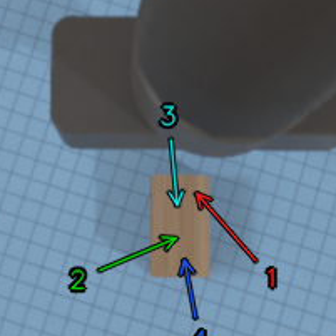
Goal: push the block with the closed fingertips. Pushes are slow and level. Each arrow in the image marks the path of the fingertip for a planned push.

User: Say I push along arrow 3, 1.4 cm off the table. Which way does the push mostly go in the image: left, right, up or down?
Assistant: down

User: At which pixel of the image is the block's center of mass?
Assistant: (178, 226)

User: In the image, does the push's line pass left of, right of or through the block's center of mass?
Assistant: Through it

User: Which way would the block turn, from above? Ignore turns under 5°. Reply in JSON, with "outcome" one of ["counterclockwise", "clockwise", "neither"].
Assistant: {"outcome": "neither"}
